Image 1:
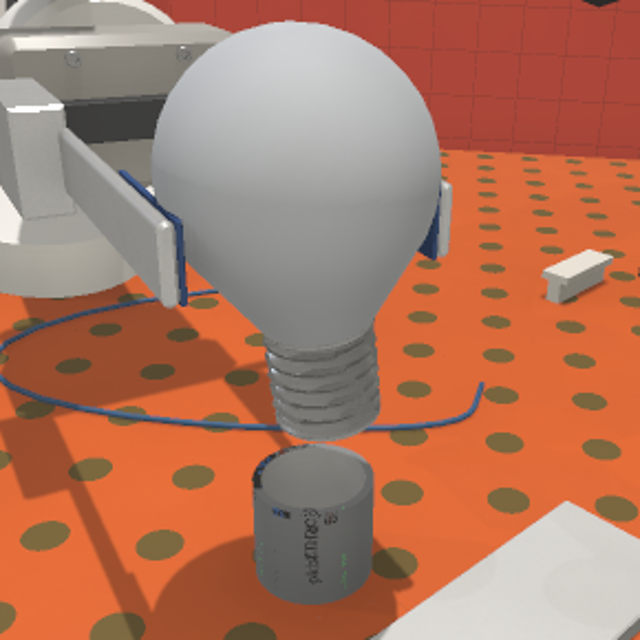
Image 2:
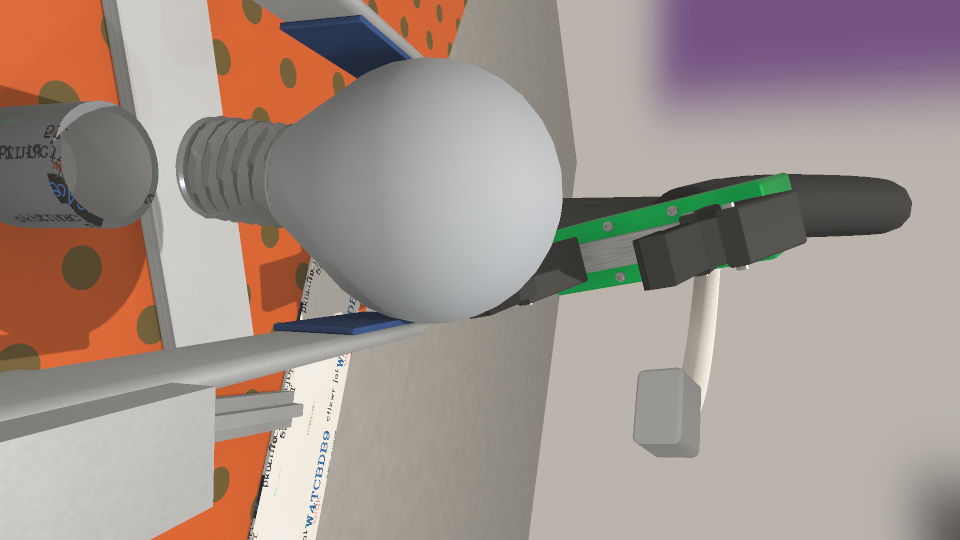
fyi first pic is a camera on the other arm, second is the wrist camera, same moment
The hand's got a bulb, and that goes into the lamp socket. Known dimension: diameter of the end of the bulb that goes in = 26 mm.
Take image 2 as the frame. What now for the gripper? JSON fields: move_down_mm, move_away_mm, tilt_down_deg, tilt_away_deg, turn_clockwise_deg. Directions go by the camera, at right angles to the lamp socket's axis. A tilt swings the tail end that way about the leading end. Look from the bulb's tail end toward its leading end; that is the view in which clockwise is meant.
{"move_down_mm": -1.1, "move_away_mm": -7.8, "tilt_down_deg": -7, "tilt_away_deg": 1, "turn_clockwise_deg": 0}
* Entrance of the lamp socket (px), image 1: (313, 476)
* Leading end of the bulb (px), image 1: (329, 412)
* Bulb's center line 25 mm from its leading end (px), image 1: (317, 320)
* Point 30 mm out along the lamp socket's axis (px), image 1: (313, 374)
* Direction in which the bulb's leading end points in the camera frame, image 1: [0.07, 0.87, 0.49]
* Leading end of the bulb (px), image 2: (210, 167)
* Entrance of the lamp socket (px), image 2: (110, 165)
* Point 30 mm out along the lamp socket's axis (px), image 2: (211, 162)
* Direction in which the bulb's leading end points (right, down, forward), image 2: [-0.95, -0.14, 0.27]
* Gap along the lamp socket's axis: 23.3 mm
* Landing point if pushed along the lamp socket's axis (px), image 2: (135, 169)
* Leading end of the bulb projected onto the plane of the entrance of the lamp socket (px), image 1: (328, 492)
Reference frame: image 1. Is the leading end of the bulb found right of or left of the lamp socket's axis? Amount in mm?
3.8 mm right
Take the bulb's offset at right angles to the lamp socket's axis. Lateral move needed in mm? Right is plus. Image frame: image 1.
-3.8 mm
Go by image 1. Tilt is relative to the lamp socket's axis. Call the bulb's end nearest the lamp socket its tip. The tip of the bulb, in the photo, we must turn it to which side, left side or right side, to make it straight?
left
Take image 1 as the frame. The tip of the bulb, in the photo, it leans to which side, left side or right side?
right
